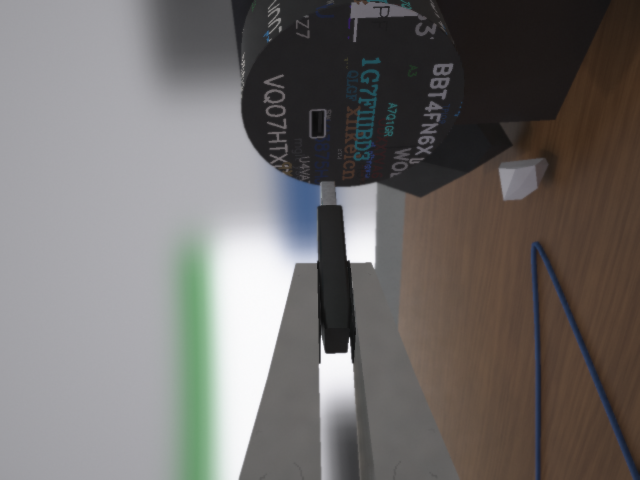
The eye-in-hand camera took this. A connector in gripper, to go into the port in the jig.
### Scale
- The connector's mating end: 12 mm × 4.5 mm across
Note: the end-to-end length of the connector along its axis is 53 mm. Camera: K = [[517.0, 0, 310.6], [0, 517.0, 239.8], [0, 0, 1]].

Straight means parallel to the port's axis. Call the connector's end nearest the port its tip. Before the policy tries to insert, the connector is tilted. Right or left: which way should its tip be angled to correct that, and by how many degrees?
Left, 2 degrees
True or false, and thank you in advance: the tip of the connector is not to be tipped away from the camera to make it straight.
True
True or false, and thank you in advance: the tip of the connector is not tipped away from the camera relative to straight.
False
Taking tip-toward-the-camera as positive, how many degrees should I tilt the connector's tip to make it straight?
3 degrees
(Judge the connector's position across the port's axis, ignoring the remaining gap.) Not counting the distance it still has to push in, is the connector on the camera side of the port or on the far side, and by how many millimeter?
On the camera side, 3 mm.
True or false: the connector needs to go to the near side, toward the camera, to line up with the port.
False
